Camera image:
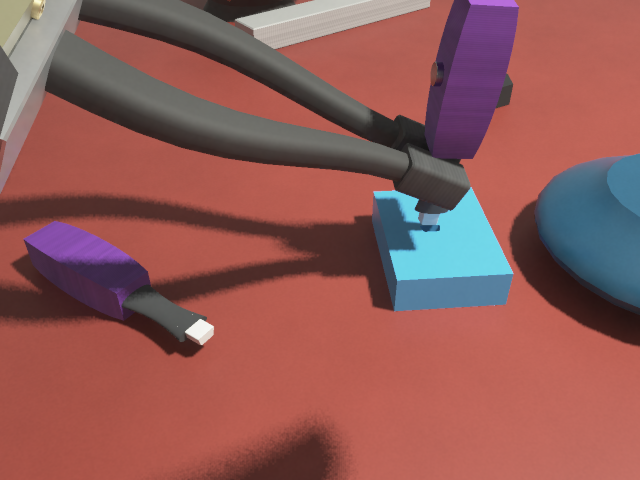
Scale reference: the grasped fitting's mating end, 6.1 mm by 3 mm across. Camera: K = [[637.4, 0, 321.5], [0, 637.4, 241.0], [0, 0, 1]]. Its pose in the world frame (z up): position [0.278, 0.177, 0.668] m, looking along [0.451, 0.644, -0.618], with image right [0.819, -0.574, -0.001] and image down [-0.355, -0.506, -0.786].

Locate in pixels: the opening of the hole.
(430, 228)

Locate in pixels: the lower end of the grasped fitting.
(428, 221)

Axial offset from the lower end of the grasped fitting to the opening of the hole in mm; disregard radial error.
3 mm

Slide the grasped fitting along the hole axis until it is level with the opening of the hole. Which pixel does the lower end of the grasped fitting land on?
(427, 228)

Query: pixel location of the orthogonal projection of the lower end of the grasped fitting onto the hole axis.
(431, 221)

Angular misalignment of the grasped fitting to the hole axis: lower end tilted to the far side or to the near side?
far side

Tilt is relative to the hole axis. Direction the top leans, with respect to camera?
Toward the camera.

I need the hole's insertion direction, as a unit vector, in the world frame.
[0.00, 0.00, -1.00]

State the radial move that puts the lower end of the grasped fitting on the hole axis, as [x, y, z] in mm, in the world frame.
[1.0, -0.5, 0.0]

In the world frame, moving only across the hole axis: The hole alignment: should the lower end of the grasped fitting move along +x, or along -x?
+x

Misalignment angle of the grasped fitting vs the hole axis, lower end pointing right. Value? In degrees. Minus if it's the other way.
-6.1

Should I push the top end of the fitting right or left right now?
Left

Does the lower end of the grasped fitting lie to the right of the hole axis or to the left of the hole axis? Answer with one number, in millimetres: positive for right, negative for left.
-1

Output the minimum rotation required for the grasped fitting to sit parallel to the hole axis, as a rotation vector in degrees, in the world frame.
[-7, -2, 0]

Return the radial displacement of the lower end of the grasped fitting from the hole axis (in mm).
1
